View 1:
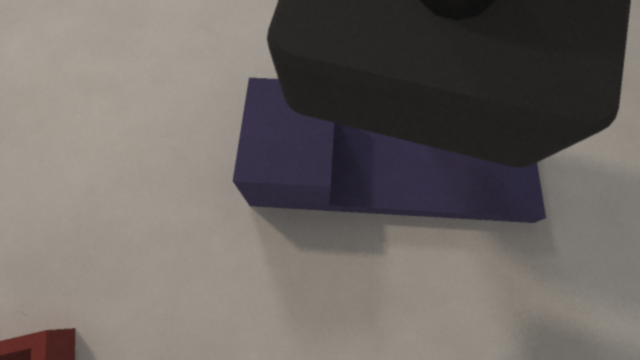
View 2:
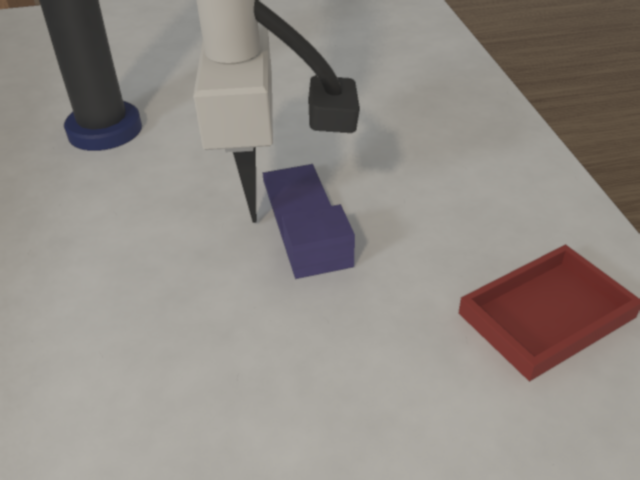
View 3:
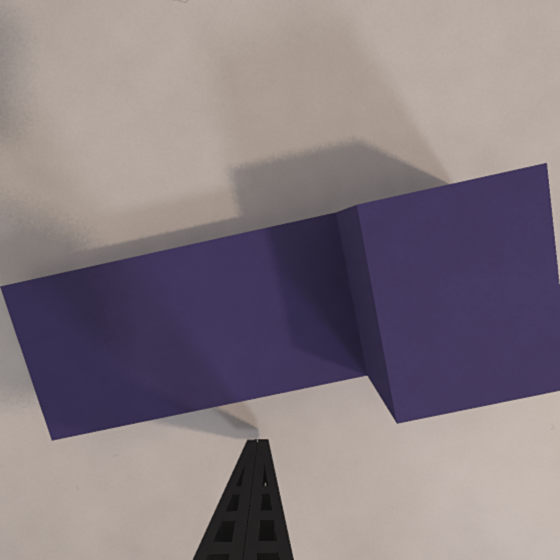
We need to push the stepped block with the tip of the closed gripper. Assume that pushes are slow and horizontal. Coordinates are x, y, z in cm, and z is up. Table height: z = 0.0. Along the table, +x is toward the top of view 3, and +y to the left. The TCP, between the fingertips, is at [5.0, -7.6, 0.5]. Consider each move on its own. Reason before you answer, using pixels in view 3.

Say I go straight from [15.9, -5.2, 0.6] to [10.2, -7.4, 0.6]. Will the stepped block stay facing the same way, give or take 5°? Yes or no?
Center of mass: [323, 305]
Path: [182, 141] to [251, 311]
Looking along the push, its line passes 2.4 cm right of the center of mass.
Pushing on the right turns it counterclockwise.
Answer: No

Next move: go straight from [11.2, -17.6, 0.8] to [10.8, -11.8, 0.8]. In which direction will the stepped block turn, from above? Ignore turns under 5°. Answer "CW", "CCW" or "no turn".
Center of mass: [323, 305]
Path: [545, 284] to [376, 296]
The line of the push goes through the center of mass.
That leaves almost no lever to turn it.
Answer: no turn

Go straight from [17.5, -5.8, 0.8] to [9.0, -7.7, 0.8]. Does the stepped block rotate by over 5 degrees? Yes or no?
Center of mass: [323, 305]
Path: [199, 88] to [259, 345]
Looking along the push, its line passes 2.4 cm right of the center of mass.
Pushing on the right turns it counterclockwise.
Answer: Yes
